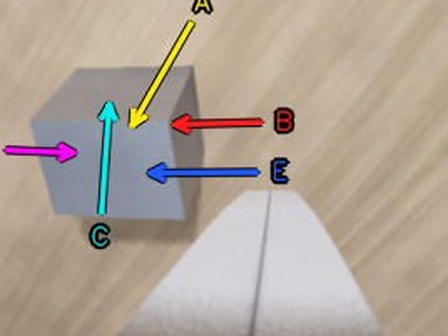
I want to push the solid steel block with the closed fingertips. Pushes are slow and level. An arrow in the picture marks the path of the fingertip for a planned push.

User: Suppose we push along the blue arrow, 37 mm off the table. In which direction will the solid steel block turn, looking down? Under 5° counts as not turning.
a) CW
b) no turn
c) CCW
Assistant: a
